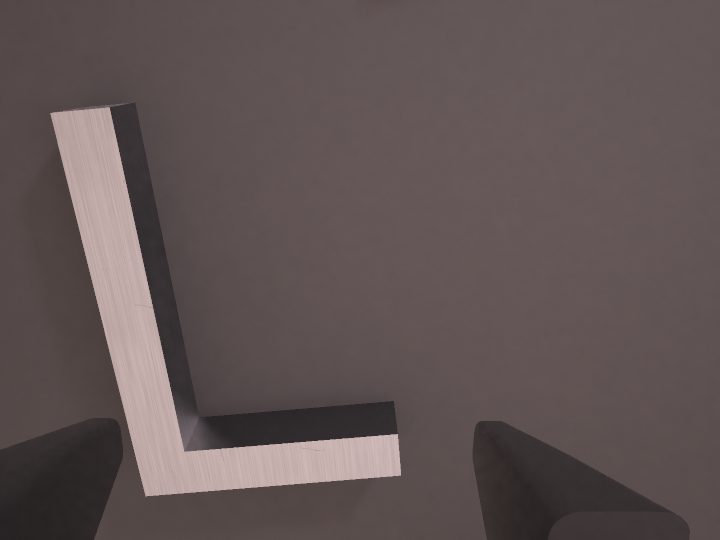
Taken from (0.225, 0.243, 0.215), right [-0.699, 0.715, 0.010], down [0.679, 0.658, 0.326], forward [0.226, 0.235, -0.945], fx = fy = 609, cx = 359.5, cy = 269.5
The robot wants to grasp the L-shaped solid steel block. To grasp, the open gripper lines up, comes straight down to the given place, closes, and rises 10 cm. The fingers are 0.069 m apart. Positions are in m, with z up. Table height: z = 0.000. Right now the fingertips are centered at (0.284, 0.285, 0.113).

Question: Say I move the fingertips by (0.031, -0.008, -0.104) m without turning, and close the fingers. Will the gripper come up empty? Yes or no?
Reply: Yes

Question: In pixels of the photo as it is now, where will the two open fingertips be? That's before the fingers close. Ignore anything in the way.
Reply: (154, 309) and (343, 311)

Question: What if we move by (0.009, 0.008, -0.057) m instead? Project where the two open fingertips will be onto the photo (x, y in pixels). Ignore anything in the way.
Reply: (196, 357) and (433, 359)
